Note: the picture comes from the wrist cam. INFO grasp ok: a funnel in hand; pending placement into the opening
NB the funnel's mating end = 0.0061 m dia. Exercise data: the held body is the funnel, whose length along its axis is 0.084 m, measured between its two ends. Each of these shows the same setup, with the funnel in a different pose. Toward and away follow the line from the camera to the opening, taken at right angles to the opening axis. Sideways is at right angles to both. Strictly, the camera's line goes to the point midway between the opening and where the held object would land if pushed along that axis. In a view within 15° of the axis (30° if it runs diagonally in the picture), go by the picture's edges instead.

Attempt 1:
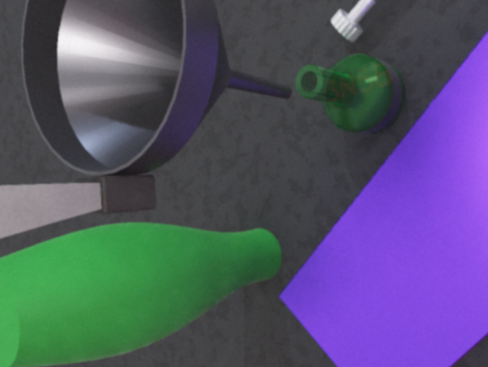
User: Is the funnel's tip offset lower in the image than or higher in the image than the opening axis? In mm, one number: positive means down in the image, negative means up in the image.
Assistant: 5.8

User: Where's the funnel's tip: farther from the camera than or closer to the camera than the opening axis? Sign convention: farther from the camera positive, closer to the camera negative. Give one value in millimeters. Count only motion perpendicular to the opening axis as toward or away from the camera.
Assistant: 8.5

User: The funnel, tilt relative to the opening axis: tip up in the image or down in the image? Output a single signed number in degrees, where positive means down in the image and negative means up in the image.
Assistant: 1
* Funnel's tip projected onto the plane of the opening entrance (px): [287, 92]

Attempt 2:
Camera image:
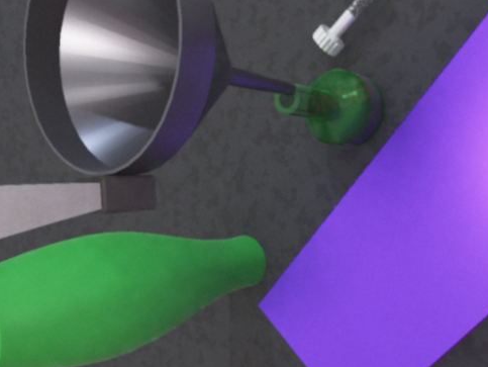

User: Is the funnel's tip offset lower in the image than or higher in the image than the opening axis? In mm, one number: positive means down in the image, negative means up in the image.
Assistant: -3.6

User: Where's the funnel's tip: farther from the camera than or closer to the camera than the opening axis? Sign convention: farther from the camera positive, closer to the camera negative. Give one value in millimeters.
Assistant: -1.2

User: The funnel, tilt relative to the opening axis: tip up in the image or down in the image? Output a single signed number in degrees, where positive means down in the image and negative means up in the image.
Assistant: 0
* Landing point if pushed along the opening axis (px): [291, 89]

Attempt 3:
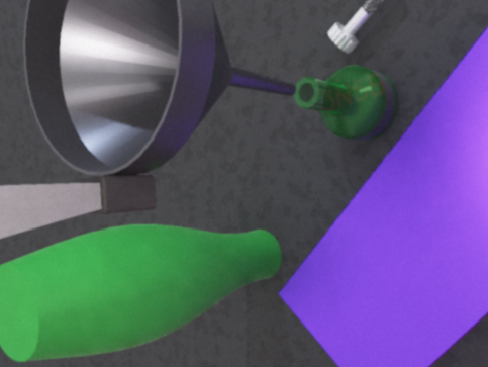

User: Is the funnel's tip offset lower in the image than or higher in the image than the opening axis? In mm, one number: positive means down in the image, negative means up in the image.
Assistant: 0.0

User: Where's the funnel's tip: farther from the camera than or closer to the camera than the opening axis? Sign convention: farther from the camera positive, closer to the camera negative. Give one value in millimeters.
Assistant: 0.0

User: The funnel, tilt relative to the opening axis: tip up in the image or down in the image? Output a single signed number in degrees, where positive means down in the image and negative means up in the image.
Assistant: 0
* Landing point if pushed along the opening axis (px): [306, 92]

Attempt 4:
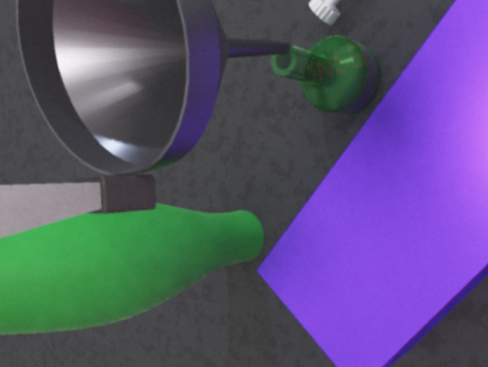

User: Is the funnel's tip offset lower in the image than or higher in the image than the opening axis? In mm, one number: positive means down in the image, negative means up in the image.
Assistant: -4.4

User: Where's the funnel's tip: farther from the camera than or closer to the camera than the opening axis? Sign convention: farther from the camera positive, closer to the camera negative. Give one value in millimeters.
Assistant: -0.9

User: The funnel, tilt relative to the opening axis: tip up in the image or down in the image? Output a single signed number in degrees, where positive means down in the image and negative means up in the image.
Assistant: -10
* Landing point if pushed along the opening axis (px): [288, 48]

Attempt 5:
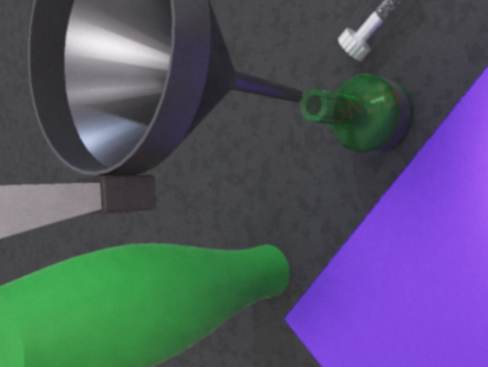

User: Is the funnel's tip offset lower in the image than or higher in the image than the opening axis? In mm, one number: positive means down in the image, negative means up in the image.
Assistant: -2.3

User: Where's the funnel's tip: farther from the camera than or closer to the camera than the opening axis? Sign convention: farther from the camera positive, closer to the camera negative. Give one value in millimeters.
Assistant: 7.9

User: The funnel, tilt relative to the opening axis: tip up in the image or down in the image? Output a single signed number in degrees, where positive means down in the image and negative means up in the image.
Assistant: 2
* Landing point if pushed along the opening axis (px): [297, 95]
